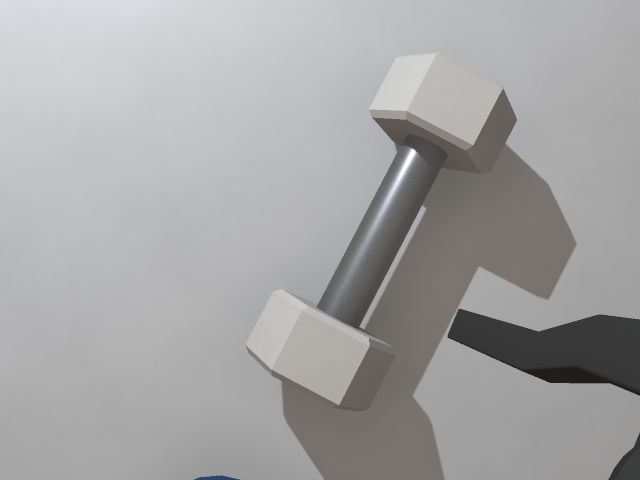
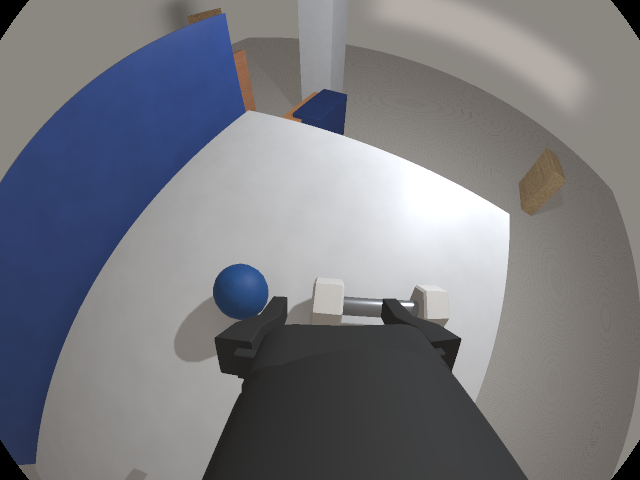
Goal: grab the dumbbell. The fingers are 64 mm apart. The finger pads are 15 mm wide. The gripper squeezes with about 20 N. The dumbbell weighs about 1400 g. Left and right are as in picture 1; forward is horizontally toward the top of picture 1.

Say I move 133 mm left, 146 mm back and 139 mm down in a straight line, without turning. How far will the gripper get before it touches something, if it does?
About 167 mm
